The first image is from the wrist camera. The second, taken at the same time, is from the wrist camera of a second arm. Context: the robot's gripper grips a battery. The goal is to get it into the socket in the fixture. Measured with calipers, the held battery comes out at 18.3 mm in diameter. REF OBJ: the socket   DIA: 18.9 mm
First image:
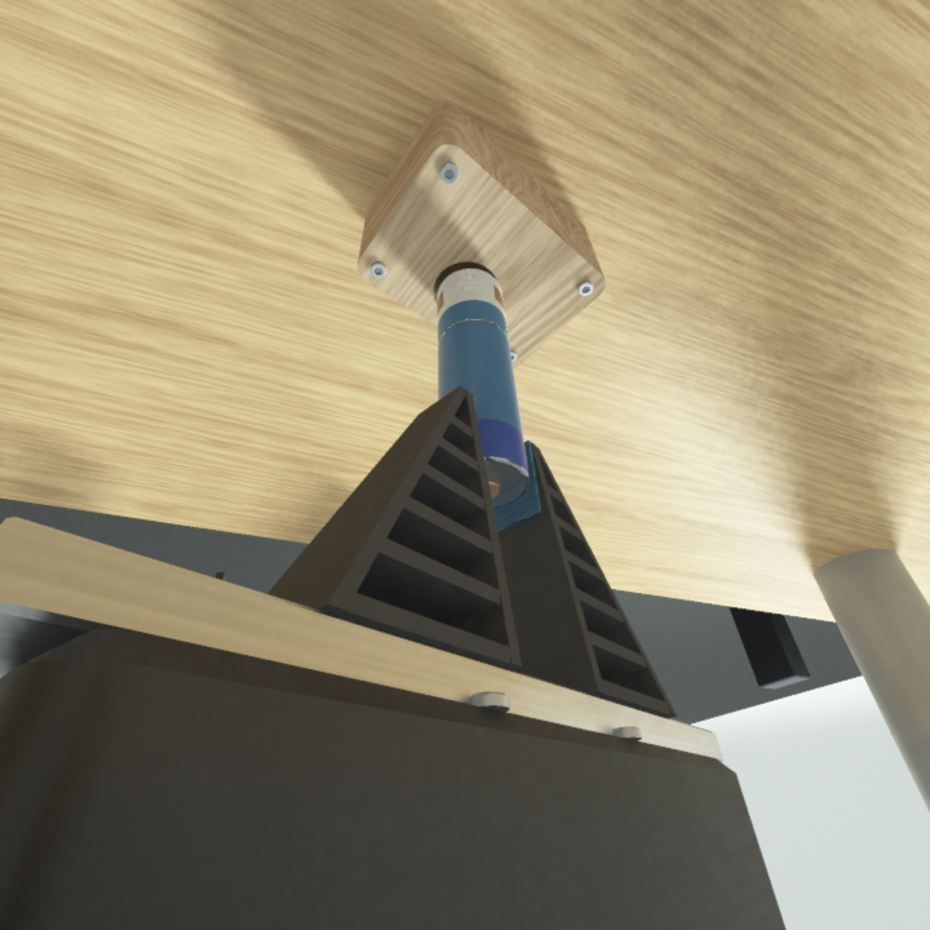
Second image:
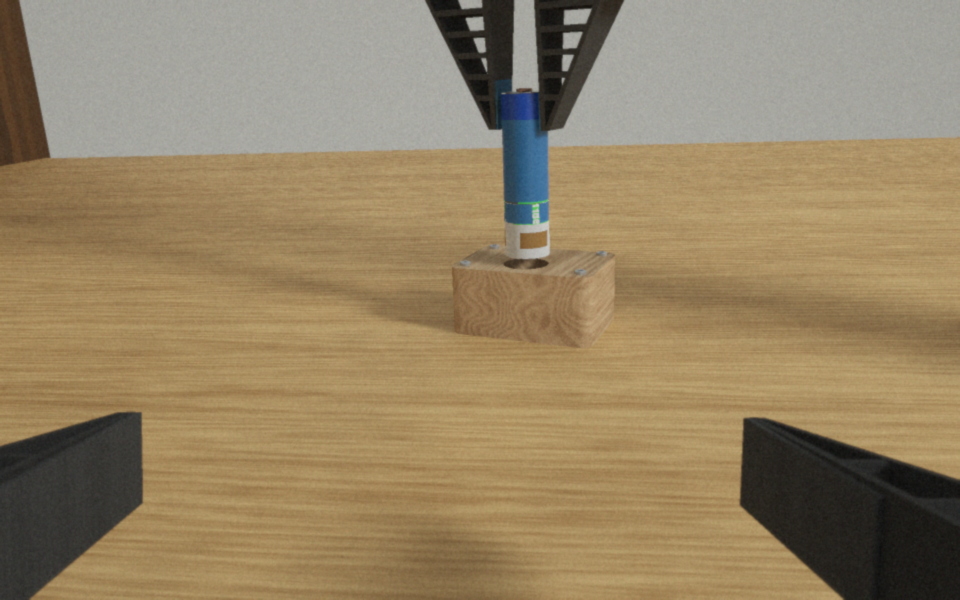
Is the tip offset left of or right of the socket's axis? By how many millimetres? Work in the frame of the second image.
right, 0.6 mm
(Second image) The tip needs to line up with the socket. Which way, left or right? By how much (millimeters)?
left, 0.6 mm
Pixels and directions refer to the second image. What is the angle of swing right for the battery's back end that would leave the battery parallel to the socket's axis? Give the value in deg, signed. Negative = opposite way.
0
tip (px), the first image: [469, 297]
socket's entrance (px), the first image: [466, 292]
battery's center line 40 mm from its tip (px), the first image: [477, 398]
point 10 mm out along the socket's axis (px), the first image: [467, 313]
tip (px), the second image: [527, 254]
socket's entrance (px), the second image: [526, 263]
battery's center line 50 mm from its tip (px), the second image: [525, 131]
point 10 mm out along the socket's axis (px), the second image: [525, 240]
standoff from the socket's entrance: 3.7 mm
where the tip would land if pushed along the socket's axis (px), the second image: [527, 263]
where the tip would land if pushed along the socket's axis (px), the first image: [468, 290]
